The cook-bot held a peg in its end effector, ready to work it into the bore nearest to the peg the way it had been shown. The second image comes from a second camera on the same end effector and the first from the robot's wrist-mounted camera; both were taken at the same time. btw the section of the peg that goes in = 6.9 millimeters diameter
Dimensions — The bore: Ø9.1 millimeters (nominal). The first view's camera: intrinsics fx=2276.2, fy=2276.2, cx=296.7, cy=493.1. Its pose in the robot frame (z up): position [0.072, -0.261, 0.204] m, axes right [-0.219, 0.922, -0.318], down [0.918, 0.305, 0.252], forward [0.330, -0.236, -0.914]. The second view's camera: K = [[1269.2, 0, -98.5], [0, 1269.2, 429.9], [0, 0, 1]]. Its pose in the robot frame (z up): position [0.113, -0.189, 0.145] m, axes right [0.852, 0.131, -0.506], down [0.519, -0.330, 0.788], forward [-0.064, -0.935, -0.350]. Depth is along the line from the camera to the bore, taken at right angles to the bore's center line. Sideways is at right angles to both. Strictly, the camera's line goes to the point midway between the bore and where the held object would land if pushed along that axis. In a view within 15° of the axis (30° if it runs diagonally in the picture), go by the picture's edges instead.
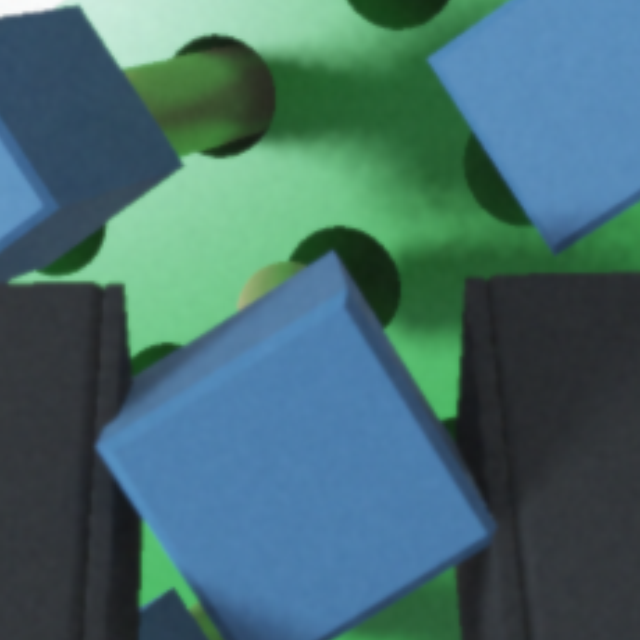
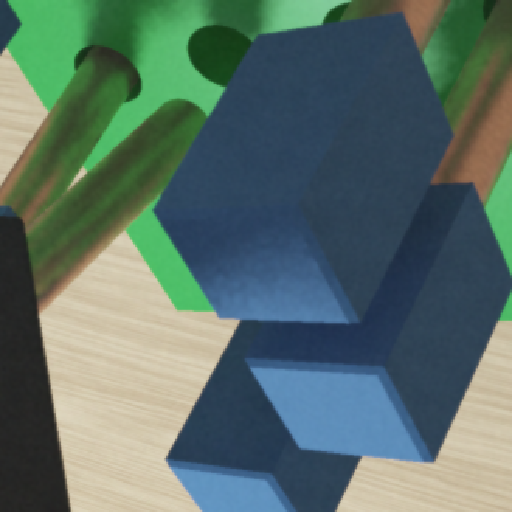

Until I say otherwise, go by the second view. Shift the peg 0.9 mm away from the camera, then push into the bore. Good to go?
Not yet. That move goes the wrong way. Swing the peg's tail end 9° right and 18° away from the camera, pivoting on its leading end. Move the peg 0.9 mm toward the camera. Then slide it straight in.
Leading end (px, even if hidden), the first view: [286, 309]
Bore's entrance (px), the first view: [341, 286]
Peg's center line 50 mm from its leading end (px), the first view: [294, 416]
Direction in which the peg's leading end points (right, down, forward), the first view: [-0.01, -0.18, 0.98]
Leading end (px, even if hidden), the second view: [185, 125]
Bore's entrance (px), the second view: [224, 57]
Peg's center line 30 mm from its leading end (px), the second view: [48, 256]
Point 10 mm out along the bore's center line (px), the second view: [186, 120]
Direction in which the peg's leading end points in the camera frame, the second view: [0.57, -0.56, 0.60]
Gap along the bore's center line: 10.0 mm
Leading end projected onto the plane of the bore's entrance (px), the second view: [223, 63]
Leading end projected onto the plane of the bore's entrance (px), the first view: [329, 285]
